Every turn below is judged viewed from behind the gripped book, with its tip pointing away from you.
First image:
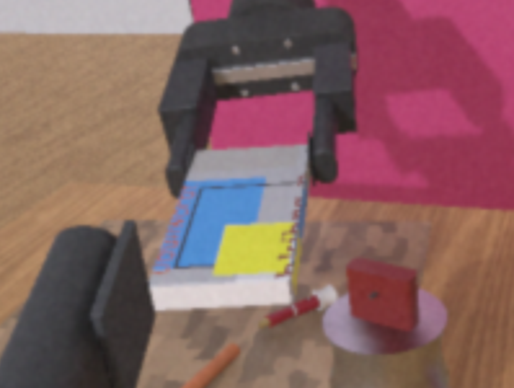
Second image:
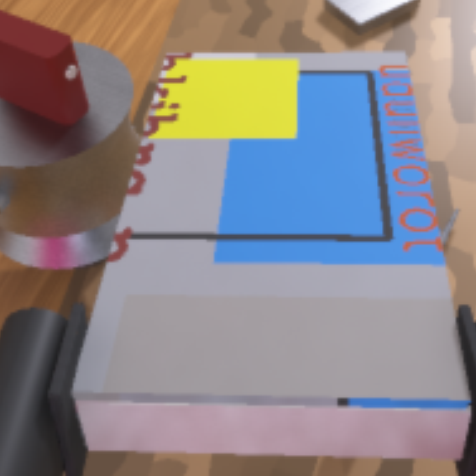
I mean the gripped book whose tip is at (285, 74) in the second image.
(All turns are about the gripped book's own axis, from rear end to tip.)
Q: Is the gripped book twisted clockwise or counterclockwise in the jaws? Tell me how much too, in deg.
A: Counterclockwise, 2 deg

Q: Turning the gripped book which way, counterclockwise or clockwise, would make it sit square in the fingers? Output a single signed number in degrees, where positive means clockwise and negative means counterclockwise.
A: +2
